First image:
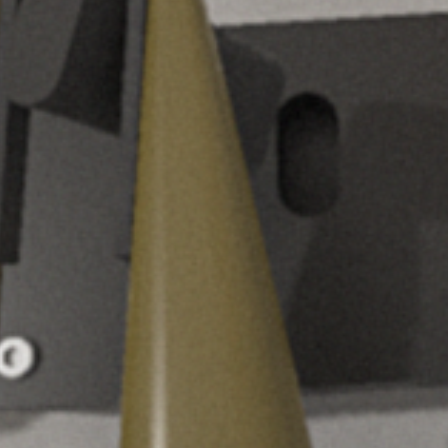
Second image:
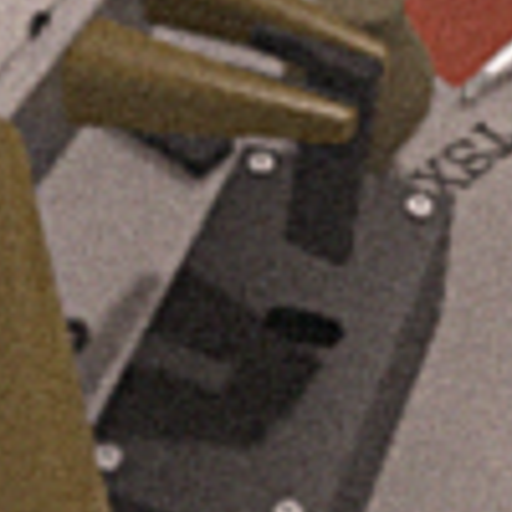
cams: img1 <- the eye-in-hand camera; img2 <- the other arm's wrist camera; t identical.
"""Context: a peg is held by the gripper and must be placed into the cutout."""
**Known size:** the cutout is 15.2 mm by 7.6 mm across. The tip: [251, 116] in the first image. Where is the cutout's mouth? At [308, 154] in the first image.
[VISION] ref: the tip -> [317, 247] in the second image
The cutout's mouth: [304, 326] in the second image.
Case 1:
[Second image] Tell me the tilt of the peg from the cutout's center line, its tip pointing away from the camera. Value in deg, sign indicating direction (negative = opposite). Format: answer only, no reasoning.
-18
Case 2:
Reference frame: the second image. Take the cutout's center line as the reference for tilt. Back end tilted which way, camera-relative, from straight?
Away from the camera.
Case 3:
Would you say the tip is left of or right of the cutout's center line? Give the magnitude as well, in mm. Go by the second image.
Right, 2.2 mm
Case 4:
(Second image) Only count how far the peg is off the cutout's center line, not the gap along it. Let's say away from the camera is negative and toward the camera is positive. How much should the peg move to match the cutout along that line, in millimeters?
+3.9 mm
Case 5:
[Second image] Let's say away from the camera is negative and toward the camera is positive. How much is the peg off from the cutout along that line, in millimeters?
-3.9 mm
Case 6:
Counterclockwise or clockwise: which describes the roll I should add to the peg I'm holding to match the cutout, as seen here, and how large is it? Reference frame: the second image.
Counterclockwise, 19°.
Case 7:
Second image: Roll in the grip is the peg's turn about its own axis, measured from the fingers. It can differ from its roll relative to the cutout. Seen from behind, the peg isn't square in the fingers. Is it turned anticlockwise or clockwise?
clockwise
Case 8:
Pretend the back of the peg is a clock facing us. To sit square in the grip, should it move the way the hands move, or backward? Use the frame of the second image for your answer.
It should move backward, 15°.
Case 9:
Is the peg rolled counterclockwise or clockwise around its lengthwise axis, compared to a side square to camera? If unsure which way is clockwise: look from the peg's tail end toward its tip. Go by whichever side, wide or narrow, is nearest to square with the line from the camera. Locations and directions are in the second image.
Clockwise
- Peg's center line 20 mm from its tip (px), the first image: [150, 70]
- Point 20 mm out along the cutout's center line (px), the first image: [290, 115]
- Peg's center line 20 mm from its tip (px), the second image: [332, 146]
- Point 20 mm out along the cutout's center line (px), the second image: [304, 254]
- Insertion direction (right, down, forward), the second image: [-0.03, 0.65, 0.76]
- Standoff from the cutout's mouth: 17.4 mm
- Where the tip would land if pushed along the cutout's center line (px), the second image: [316, 309]
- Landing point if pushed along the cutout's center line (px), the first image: [271, 149]
